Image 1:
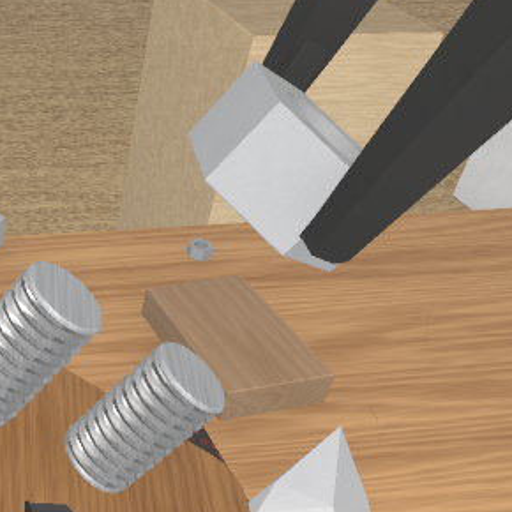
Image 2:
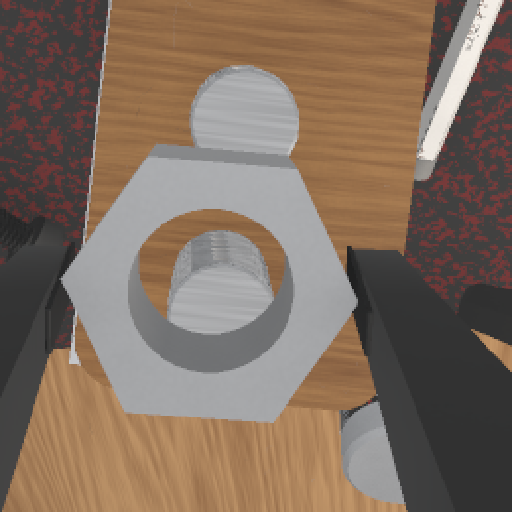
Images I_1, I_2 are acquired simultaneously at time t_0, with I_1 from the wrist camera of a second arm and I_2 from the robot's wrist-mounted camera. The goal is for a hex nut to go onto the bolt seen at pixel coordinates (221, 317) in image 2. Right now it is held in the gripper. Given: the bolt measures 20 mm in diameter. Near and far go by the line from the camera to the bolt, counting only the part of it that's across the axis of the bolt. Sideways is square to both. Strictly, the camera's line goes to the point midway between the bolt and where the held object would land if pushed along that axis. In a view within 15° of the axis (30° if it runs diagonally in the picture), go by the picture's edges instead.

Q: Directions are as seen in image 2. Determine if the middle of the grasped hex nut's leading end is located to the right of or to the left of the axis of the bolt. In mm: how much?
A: 1.5 mm left
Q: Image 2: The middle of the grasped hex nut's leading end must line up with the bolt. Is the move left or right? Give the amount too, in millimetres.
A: 1.5 mm right
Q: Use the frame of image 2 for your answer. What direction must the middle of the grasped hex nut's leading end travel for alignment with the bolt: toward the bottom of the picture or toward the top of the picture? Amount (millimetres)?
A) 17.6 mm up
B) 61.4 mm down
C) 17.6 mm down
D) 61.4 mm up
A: C
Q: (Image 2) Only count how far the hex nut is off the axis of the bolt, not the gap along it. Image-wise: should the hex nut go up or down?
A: Down
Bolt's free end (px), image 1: (67, 294)
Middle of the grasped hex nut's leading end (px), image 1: (257, 203)
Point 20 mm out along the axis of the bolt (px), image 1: (134, 223)
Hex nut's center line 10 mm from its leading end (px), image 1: (299, 162)
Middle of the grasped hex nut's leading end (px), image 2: (211, 261)
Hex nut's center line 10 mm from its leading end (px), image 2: (211, 278)
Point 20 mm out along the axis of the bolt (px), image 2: (222, 351)
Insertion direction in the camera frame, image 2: [-0.06, -0.06, 1.00]
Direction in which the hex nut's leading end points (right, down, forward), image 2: [-0.06, -0.06, 1.00]
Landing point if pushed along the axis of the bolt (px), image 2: (212, 219)
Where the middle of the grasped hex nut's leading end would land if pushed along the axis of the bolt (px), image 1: (131, 325)
